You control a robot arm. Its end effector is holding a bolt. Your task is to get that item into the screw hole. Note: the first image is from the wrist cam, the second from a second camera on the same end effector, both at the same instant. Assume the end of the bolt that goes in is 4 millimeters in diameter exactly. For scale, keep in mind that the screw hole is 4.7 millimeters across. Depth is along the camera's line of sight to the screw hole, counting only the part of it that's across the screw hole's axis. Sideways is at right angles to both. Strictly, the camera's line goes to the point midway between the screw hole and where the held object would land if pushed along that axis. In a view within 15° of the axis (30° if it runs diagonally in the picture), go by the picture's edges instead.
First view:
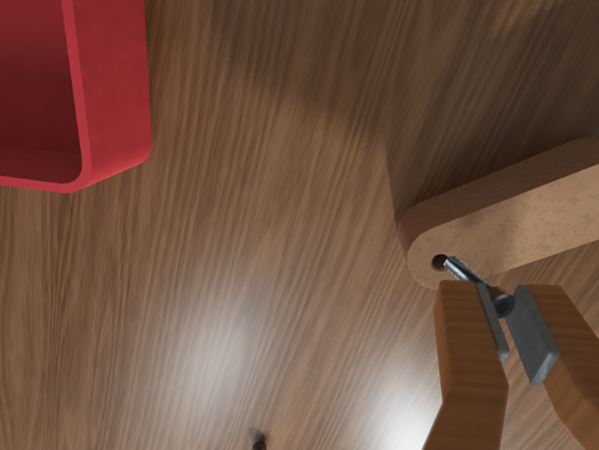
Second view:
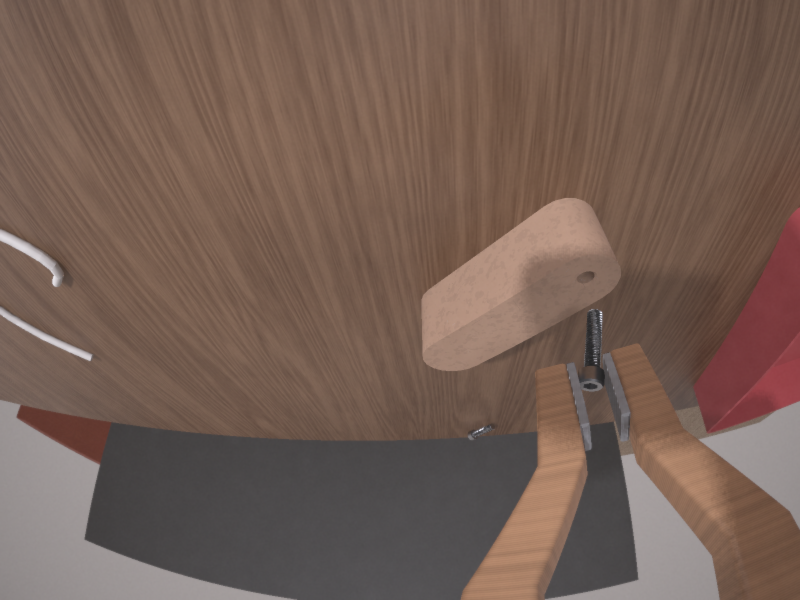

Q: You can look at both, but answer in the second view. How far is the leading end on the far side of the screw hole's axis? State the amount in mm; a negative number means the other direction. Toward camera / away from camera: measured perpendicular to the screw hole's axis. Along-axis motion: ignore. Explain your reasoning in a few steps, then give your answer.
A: The second view: leading end at (594, 313), screw hole at (586, 279)
The first view: leading end at (451, 262), screw hole at (441, 262)
Let g be the gap along the axis, d the offset away from the second view's camera, and s the offset to the right in the second view
s ≈ -0.7 mm
In the second view it looks 8.4 mm out along the axis: 0.81 g + 0.59 d = 8.4
In the first view it looks 0.9 mm out along the axis: 0.51 g - 0.8 d - 0.32 s = 0.9
Solving: g = 7.5 mm, d = 3.9 mm
Answer: +3.9
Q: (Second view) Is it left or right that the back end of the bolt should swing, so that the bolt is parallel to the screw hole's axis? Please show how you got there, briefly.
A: Leading end at (594, 313)
10 mm back along its center line: (593, 349)
If it were straight, that would be at (605, 348)
The difference has a component of 12.1 px left
At about 4.24 px/mm, that's 12.1 / 4.24 = 2.9 mm
Its back end leans asin(2.9 / 10) = 17° that way, so its leading end points right
Answer: right
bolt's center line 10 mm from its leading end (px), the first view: (475, 283)
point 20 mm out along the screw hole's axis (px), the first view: (462, 303)
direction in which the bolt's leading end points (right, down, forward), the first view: [-0.19, -0.40, 0.90]
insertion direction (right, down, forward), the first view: [0.11, -0.37, 0.92]
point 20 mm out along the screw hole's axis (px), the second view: (609, 349)
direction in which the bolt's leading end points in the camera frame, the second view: [0.30, -0.80, 0.52]
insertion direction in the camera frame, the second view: [0.01, -0.79, 0.62]
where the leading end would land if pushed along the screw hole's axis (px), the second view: (586, 288)
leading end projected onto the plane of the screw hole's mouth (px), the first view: (443, 249)
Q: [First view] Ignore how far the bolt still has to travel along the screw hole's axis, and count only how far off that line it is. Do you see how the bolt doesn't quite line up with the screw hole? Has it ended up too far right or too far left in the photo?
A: It's ended up too far right.
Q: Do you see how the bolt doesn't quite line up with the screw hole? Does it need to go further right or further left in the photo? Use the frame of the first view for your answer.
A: It needs to go further left.
